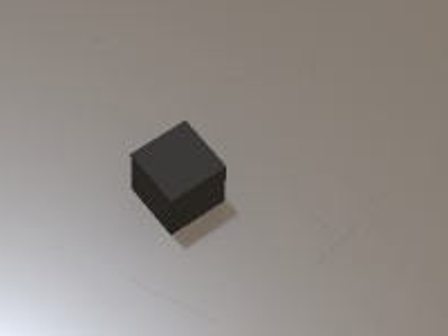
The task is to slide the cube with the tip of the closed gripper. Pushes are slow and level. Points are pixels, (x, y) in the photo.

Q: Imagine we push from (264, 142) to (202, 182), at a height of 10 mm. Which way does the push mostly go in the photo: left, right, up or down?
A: left

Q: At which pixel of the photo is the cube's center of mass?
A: (178, 177)

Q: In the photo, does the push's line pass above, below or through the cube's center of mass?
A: Below it

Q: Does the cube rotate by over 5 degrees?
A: Yes.
